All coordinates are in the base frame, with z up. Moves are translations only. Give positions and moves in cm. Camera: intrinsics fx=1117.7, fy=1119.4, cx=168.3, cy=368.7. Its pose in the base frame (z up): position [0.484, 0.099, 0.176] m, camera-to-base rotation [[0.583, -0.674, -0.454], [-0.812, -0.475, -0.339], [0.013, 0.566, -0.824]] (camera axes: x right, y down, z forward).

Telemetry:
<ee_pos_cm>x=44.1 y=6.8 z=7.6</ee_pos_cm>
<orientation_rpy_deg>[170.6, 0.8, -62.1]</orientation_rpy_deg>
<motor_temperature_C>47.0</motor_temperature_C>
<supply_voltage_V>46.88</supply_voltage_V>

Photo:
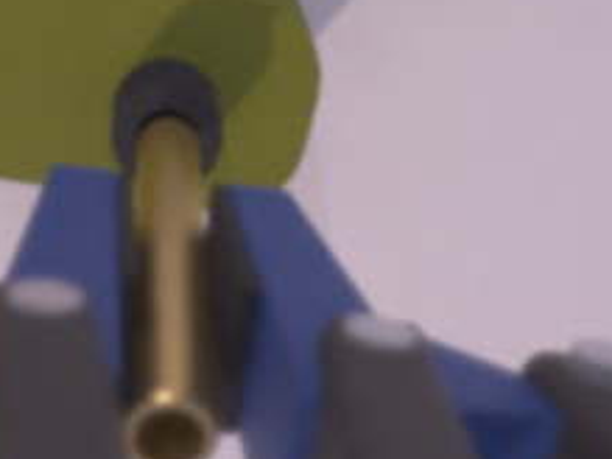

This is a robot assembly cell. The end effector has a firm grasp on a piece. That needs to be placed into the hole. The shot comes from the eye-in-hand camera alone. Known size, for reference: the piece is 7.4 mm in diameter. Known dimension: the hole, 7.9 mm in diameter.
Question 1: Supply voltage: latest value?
46.88 V
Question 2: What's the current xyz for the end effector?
x=44.1 y=6.8 z=7.6
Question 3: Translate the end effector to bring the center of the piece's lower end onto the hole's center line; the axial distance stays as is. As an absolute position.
x=44.0 y=6.8 z=7.6
